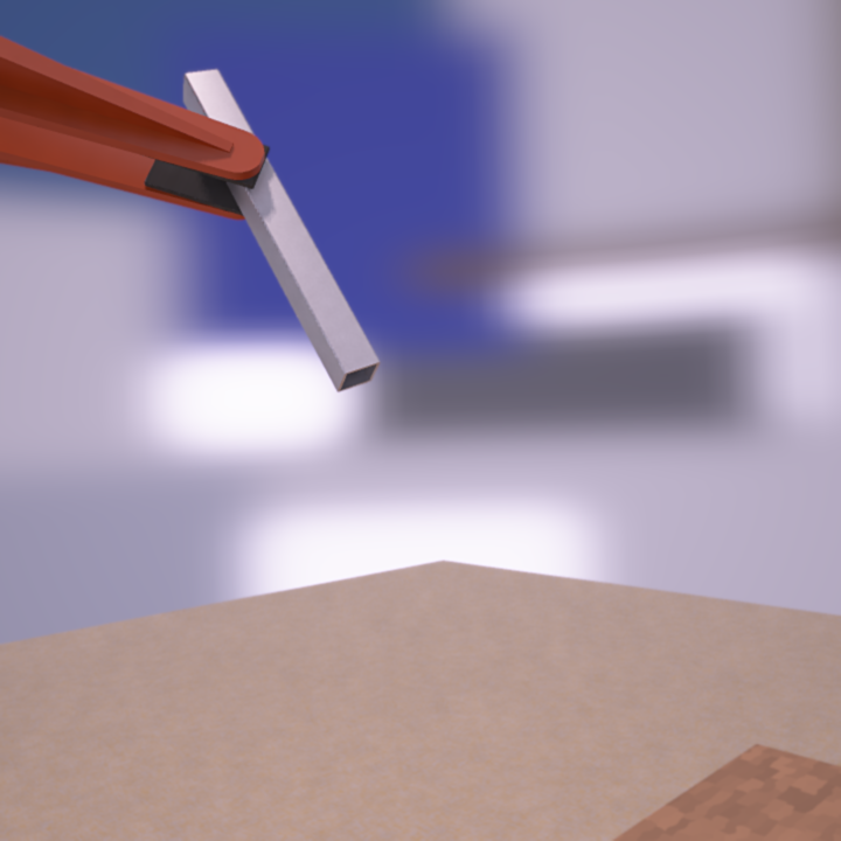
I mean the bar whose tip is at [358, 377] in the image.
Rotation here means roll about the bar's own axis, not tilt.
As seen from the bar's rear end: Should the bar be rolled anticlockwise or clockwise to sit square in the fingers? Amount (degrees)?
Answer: Clockwise, 7 deg
